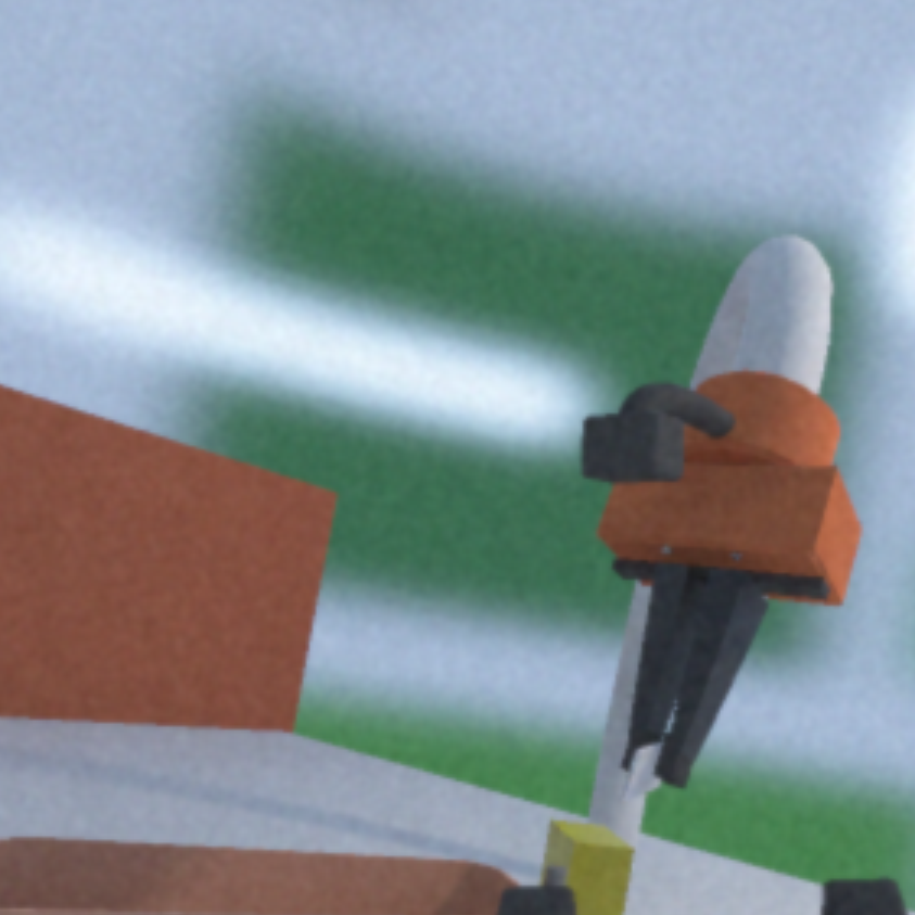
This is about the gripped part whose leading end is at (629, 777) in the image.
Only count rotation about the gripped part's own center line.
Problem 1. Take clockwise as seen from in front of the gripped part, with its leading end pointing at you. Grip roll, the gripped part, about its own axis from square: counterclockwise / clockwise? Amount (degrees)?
17° clockwise
